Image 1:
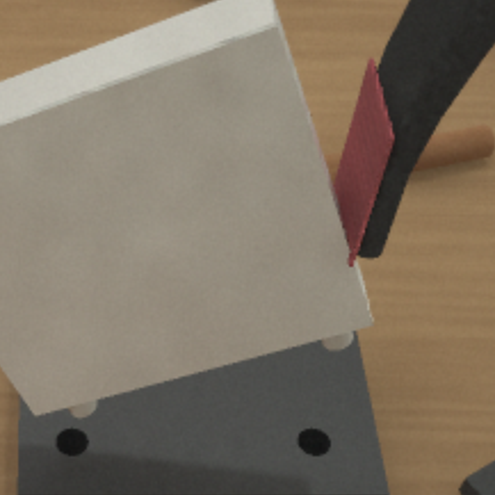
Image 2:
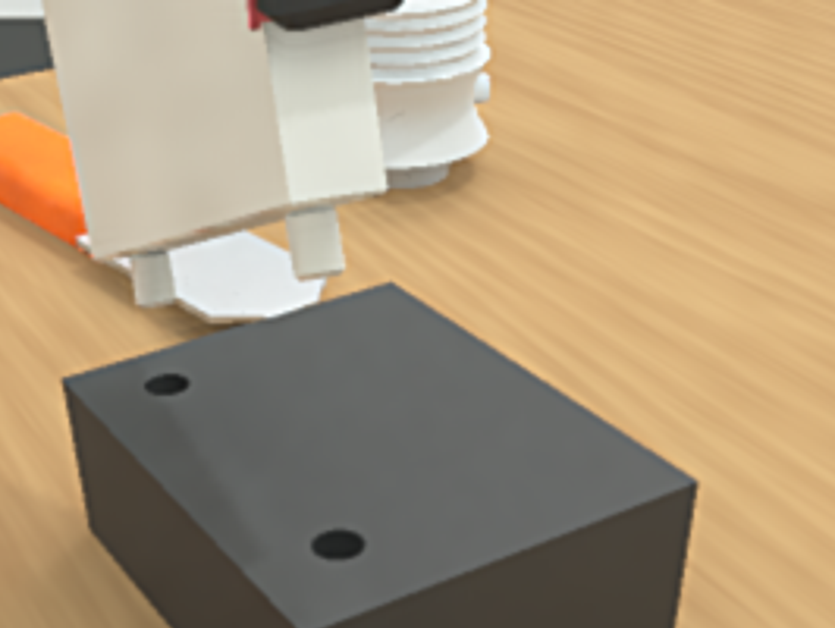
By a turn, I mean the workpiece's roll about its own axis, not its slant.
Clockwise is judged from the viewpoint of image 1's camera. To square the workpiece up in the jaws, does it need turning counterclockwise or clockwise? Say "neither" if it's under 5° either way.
neither
